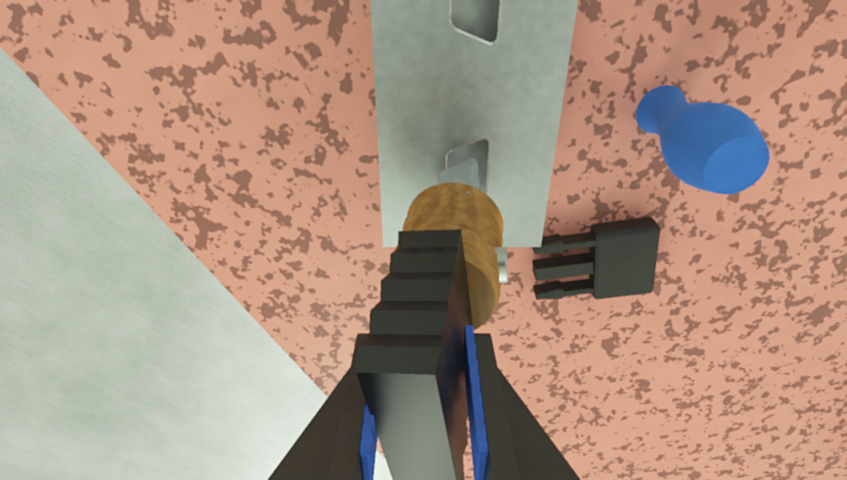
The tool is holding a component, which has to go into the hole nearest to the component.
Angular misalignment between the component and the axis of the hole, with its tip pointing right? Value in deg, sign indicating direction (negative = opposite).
10
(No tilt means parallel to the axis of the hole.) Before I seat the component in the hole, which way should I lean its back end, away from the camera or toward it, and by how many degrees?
Toward the camera, by 2 degrees.
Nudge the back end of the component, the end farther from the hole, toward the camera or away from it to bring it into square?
Toward the camera
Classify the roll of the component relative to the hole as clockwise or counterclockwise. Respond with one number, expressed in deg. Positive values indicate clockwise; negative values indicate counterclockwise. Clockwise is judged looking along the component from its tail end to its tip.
-8
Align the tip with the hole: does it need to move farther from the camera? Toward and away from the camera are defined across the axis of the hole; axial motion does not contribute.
no
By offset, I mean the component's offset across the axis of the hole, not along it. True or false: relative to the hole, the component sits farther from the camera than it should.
True
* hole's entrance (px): [466, 177]
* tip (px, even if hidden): [460, 193]
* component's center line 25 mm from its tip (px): [451, 239]
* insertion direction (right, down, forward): [0.00, -0.53, 0.85]
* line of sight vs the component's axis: 31°
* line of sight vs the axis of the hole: 25°
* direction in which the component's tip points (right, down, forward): [0.16, -0.58, 0.80]
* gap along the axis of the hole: 6.4 mm
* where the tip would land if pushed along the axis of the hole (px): [459, 184]
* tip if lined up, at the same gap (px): [468, 185]
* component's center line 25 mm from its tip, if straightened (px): [466, 234]
